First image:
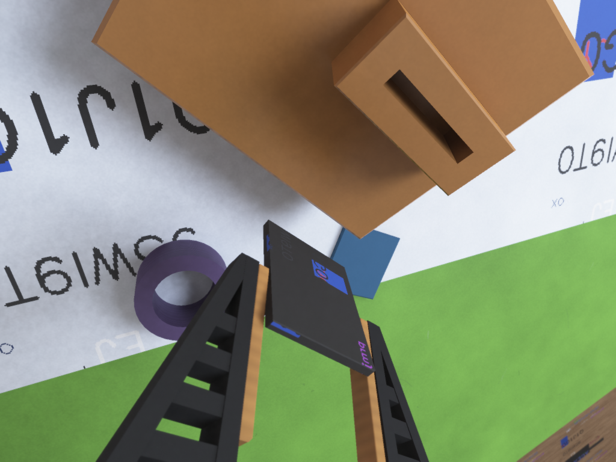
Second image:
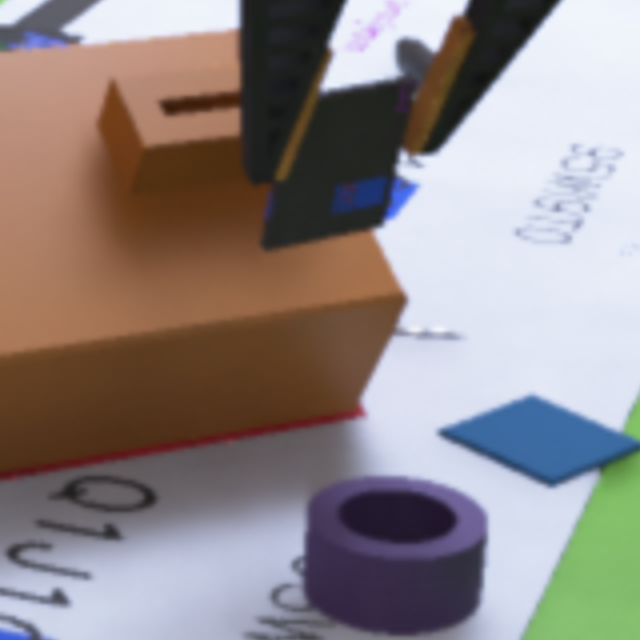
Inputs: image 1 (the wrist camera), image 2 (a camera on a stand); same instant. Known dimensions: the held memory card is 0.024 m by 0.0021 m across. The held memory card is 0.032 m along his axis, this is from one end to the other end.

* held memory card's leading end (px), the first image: (305, 247)
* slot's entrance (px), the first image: (431, 120)
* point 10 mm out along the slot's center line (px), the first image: (443, 146)
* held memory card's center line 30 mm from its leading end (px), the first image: (322, 342)
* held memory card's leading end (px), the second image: (322, 236)
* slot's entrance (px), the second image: (224, 100)
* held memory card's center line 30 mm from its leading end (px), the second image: (351, 97)
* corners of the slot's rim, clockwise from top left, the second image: (157, 99), (283, 85), (291, 101), (164, 116)
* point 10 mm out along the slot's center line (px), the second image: (238, 63)
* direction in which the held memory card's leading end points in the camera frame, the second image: [-0.15, 0.71, 0.69]
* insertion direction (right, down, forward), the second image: [-0.26, 0.57, 0.78]
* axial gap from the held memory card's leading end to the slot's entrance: 7.2 mm
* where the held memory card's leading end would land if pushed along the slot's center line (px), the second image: (311, 262)
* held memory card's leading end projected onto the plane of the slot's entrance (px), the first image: (305, 227)
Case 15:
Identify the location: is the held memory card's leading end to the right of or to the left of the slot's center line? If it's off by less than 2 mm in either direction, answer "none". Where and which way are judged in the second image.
right
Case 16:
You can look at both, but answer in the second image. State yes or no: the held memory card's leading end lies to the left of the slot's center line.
no
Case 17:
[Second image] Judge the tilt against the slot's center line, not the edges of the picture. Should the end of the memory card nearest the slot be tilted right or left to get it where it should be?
left
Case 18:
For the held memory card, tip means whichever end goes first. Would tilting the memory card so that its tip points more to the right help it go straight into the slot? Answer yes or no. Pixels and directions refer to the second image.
no
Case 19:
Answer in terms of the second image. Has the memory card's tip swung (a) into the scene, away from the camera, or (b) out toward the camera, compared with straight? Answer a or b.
b
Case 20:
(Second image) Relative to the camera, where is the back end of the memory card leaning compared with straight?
Away from the camera
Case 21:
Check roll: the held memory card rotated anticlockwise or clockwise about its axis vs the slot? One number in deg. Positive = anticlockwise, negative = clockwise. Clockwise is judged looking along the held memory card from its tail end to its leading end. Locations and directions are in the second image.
3
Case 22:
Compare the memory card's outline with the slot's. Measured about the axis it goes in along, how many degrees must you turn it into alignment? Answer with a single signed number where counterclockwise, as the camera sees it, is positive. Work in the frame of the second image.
-3 degrees
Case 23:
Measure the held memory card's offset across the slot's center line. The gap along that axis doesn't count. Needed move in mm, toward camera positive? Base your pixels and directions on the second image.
-29.9 mm
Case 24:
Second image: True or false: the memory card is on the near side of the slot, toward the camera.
True
